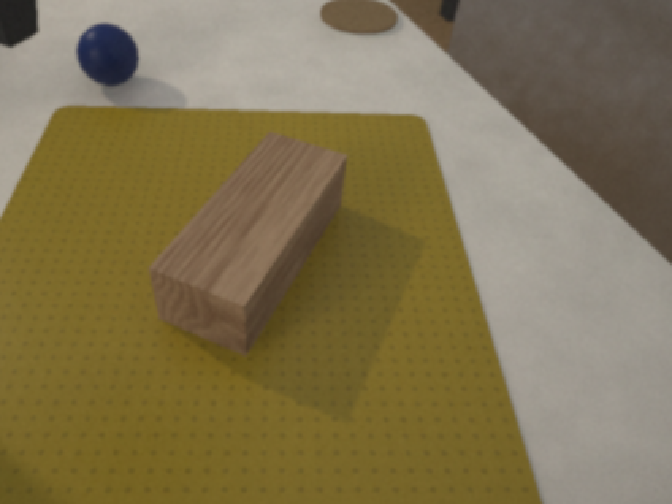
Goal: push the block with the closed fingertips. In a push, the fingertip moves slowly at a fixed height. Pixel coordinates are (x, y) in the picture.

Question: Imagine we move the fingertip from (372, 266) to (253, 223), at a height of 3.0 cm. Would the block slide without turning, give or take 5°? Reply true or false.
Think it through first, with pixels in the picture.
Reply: In the picture, it goes mostly left.
The center of mass is at (259, 231). Projected to the push's height, it's at (259, 224).
The push's line passes through the center of mass.
Pushing left, through the center of mass, slides it with almost no turn.
Answer: true
